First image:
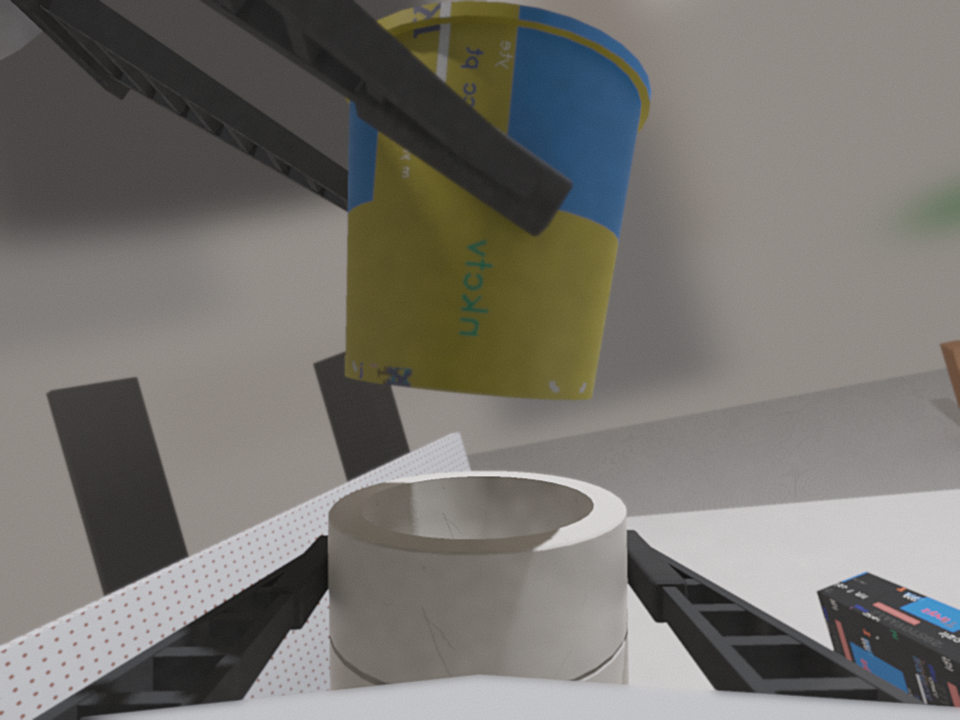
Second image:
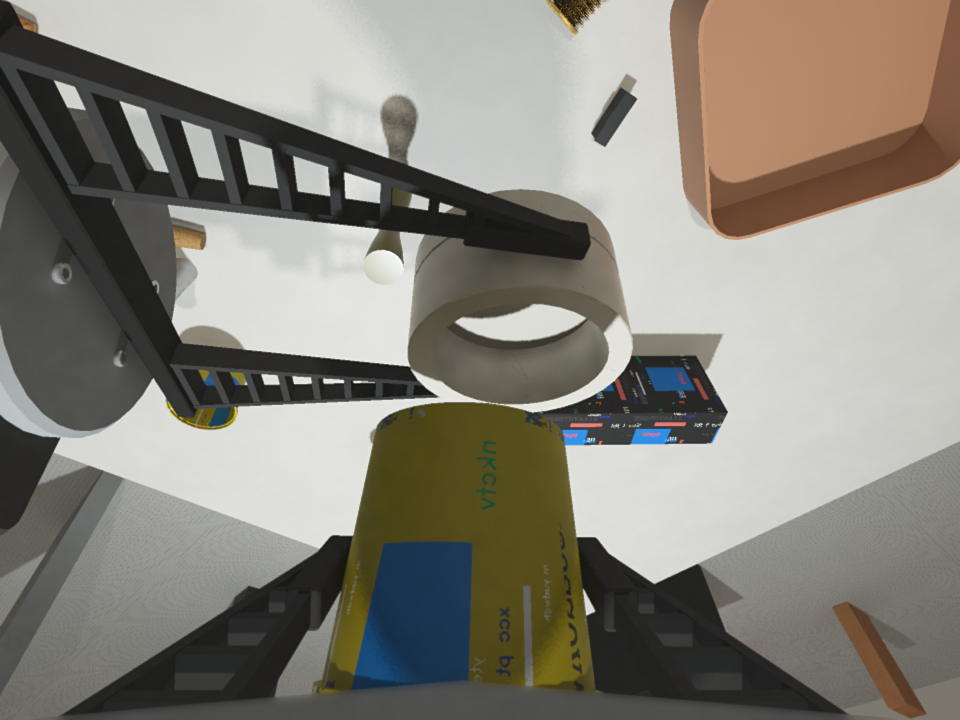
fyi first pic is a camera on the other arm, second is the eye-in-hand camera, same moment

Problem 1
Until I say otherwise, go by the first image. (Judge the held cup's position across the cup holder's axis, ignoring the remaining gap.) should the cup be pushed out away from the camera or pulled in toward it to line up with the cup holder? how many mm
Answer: pushed out away from the camera, 13.8 mm

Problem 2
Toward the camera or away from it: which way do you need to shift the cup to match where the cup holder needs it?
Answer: Away

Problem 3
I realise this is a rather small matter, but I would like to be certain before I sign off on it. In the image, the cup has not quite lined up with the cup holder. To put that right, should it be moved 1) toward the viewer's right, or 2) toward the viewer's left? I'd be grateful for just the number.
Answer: 1

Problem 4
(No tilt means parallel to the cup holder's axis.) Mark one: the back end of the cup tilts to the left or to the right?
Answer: right

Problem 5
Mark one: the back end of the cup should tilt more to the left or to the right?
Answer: left

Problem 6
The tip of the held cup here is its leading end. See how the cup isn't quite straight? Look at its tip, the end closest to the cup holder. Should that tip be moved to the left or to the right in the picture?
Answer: Right
